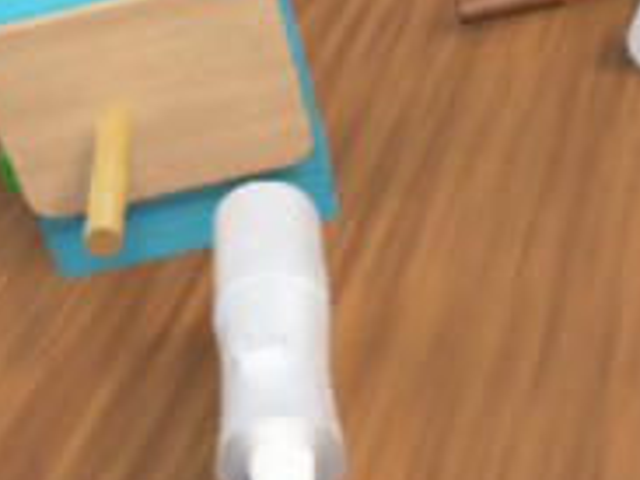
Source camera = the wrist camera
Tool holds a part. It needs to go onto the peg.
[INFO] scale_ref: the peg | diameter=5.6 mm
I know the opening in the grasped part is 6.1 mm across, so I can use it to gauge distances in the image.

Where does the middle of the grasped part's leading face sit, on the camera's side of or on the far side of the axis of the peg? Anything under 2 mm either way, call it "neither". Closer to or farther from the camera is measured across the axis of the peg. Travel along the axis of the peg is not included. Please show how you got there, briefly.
Leading end at [265, 224], peg at [102, 241]
Gap along the axis ≈ 0.4 mm
Pushed straight on, it lands at [265, 223]
Its miss has a component of 20.1 px towards the camera
Scale that way ≈ 5.11 px/mm
Offset = 20.1 / 5.11 = 3.9 mm
=> Camera's side

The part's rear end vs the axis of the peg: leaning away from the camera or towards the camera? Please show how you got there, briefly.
If it were straight, the part would be seen about 37° from end-on
It's seen about 35° from end-on
Its rear end leans 37 - 35 = 2° towards the camera, so its leading end points away from the camera
=> Towards

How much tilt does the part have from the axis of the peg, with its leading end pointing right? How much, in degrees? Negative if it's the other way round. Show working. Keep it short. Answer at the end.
Leading end at [265, 224]
30 mm back along its center line: [274, 352]
If it were straight, that would be at [276, 357]
The difference has a component of 2.5 px left
At about 7.36 px/mm, that's 2.5 / 7.36 = 0.3 mm
Its rear end leans asin(0.3 / 30) = 1° that way, so its leading end points right
=> 1
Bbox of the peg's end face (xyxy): [84, 227, 120, 255]
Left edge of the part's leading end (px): [212, 223]
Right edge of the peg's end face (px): [120, 241]
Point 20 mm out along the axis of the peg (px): [93, 328]
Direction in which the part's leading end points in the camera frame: [-0.07, -0.56, 0.83]
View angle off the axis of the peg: 38°
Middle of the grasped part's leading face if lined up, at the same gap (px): [102, 243]
